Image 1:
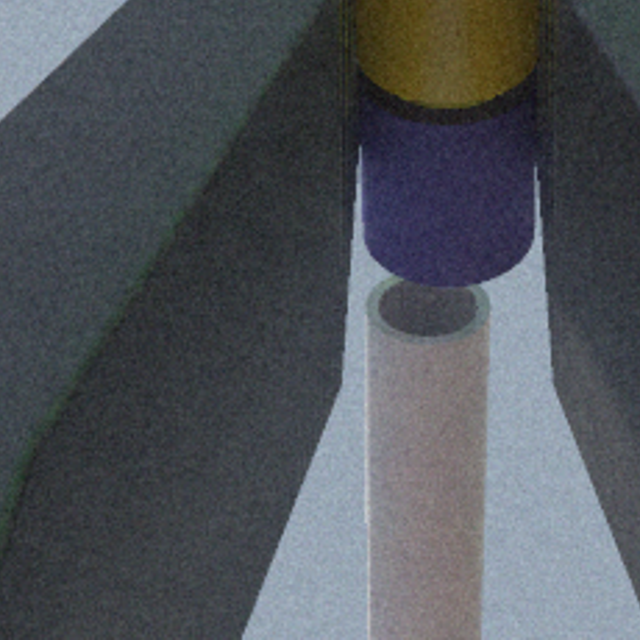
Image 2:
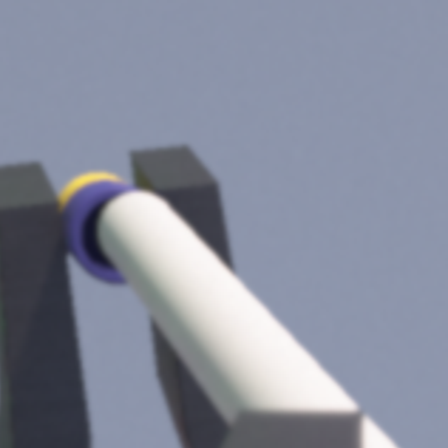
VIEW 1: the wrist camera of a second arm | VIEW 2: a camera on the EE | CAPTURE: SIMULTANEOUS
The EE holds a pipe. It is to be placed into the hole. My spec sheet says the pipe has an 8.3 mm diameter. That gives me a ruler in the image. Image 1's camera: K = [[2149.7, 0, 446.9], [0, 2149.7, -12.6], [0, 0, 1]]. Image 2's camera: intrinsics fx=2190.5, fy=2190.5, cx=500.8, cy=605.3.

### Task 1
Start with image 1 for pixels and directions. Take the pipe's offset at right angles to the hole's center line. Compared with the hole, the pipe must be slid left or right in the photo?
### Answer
Right

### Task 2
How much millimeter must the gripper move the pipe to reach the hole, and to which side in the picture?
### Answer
1.4 mm to the right

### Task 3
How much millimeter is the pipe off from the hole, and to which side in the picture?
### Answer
1.4 mm to the left

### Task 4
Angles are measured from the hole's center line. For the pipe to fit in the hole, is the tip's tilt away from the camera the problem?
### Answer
Yes

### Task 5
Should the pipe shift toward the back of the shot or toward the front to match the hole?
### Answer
Toward the front

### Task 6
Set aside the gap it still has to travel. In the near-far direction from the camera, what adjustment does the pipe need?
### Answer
Move it nearer the camera.

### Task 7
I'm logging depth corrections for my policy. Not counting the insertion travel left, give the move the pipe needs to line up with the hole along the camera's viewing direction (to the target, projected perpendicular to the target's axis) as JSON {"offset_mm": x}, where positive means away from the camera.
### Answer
{"offset_mm": -1.0}
